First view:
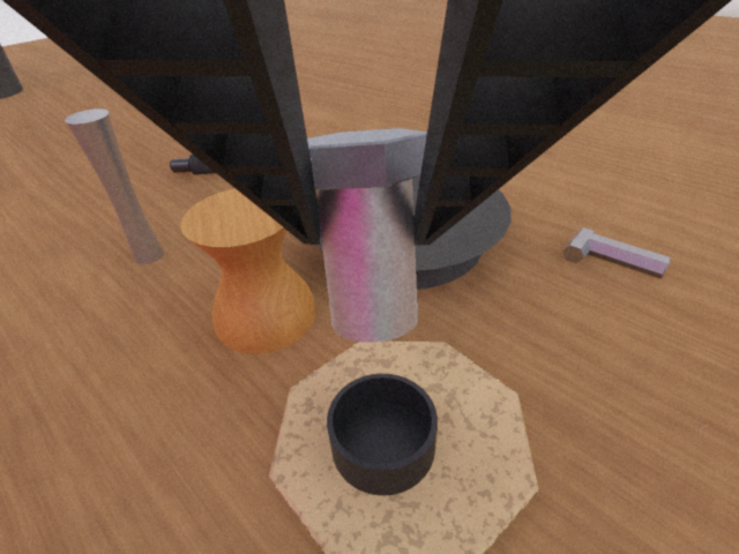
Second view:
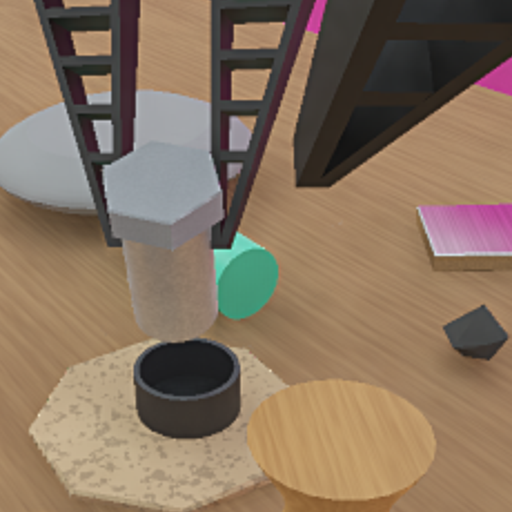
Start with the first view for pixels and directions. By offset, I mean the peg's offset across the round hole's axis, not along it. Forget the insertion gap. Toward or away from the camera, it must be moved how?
Toward the camera
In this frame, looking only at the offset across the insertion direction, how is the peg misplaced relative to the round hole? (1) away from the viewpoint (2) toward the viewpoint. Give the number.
1
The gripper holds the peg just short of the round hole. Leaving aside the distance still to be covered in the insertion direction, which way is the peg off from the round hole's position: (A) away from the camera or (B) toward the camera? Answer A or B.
A
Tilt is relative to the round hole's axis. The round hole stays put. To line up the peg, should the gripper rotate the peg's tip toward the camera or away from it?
Rotate the tip 17° away from the camera.
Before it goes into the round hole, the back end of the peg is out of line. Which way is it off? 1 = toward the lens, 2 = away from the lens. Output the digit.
2
